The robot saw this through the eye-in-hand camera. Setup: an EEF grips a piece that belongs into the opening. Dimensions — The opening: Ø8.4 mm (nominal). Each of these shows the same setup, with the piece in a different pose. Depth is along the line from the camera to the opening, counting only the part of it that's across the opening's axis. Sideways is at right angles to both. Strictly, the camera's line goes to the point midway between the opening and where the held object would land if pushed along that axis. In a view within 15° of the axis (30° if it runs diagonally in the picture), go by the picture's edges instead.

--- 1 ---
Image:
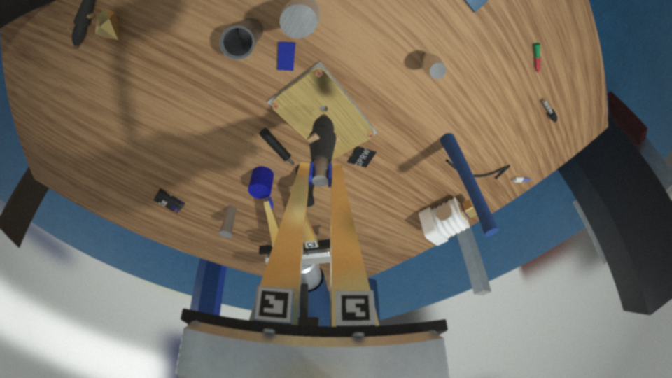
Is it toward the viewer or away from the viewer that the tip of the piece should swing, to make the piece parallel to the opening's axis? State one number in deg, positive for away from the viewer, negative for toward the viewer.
-4
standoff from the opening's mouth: 24.4 mm

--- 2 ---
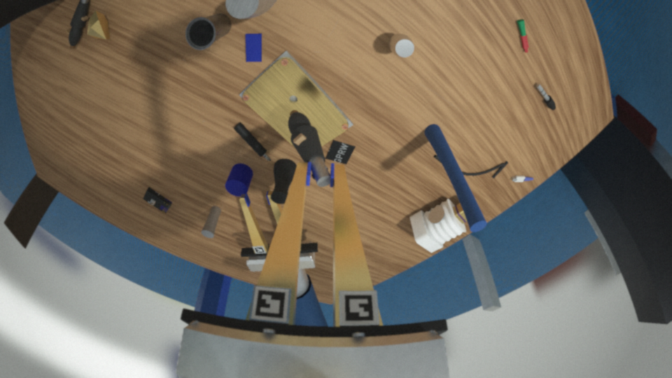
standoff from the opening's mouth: 29.0 mm

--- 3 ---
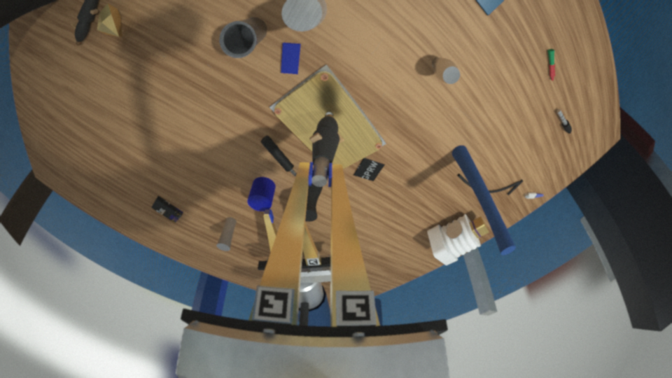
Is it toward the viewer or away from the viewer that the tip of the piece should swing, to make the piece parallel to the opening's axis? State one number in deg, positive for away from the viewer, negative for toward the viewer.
0
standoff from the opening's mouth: 7.3 mm

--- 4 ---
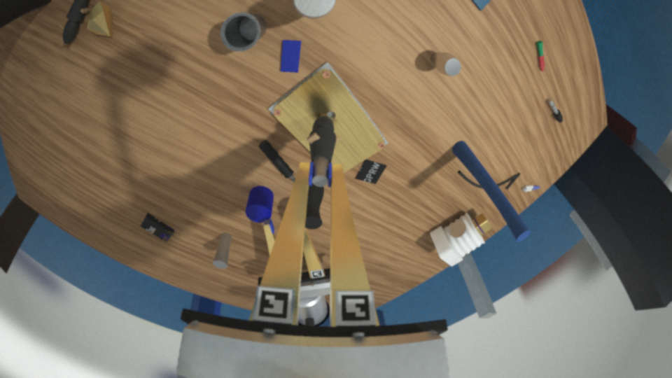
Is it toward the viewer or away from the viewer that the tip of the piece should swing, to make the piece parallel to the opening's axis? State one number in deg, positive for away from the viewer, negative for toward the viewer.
4
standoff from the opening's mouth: 0.6 mm

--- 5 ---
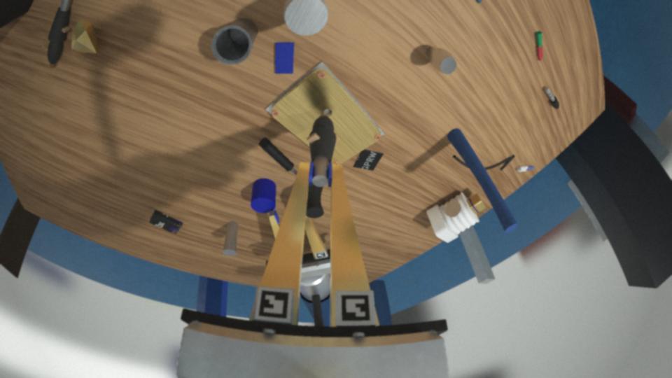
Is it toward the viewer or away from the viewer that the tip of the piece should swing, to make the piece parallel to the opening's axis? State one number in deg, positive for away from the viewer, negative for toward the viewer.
-5
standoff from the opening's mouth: 6.3 mm

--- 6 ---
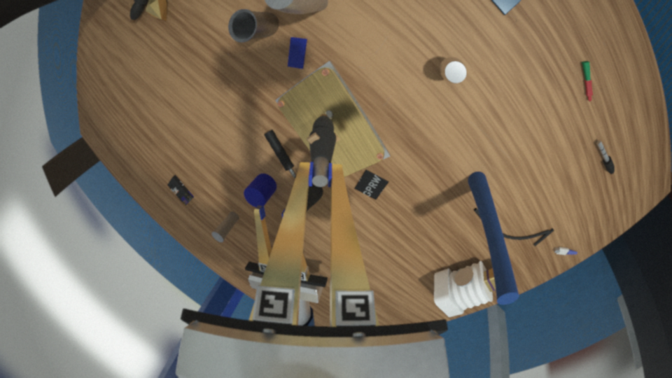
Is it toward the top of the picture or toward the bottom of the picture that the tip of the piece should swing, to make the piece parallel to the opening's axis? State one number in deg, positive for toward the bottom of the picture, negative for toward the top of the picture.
9
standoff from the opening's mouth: 1.8 mm

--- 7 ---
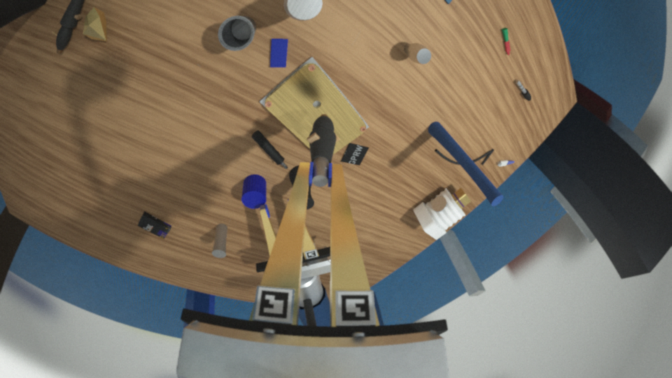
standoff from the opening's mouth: 29.9 mm

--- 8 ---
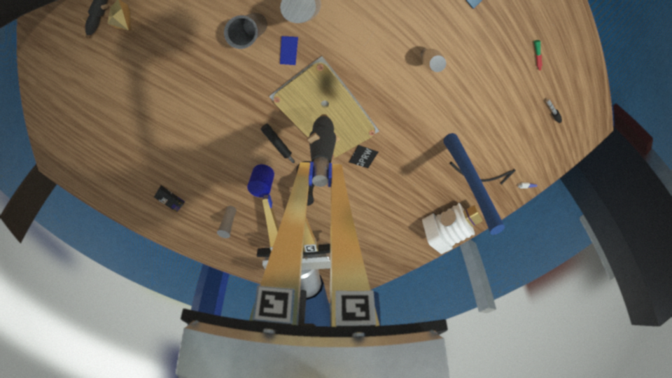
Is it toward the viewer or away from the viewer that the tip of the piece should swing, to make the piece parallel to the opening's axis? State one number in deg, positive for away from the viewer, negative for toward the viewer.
0
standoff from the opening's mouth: 27.8 mm
